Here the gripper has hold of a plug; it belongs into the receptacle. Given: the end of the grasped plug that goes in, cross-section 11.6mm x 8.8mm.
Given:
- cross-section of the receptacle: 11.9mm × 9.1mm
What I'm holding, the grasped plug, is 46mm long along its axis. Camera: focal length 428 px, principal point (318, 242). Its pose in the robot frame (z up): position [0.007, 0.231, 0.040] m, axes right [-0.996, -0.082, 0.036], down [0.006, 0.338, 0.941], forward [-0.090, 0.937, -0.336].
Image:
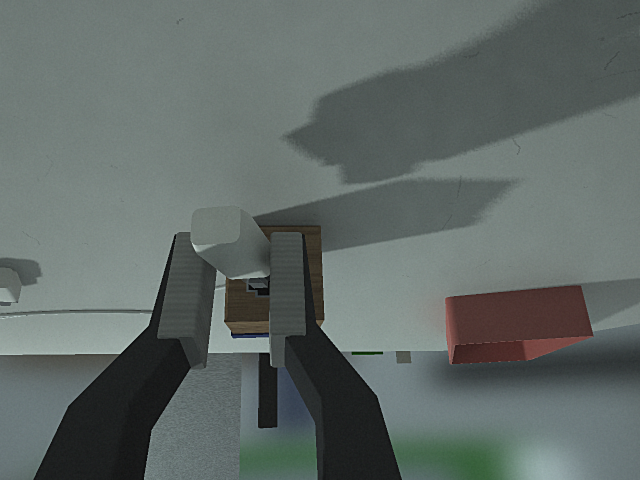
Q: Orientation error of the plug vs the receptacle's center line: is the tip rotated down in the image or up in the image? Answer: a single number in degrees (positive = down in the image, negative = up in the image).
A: -0.3
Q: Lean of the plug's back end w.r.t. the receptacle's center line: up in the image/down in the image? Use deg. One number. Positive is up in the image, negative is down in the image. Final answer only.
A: -0.3
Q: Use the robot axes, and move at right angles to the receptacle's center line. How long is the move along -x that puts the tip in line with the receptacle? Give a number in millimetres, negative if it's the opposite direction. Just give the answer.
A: 0.7
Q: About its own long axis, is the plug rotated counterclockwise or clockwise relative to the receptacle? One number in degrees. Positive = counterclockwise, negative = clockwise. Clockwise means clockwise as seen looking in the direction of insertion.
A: -0.3
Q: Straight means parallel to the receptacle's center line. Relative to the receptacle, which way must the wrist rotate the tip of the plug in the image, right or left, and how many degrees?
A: Left, 12.1 degrees
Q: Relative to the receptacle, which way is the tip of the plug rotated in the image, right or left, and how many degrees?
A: Right, 12.1 degrees
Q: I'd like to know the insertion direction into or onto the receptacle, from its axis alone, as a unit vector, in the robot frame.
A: [0.00, 1.00, 0.00]
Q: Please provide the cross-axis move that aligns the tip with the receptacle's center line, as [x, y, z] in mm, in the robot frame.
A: [-0.7, 0.0, -0.4]
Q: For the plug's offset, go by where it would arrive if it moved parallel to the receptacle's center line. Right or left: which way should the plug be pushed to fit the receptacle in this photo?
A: It should be pushed to the right.
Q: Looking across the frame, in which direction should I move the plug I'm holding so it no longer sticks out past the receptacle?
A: To the right.
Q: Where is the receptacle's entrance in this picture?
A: (264, 281)
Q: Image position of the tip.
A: (261, 272)
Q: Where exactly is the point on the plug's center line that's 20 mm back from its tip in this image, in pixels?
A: (244, 255)
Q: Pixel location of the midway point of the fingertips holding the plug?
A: (242, 252)
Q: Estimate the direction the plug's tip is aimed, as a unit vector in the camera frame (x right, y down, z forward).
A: [0.13, 0.33, 0.93]
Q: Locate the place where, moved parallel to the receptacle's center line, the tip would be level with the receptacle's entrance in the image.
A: (262, 282)
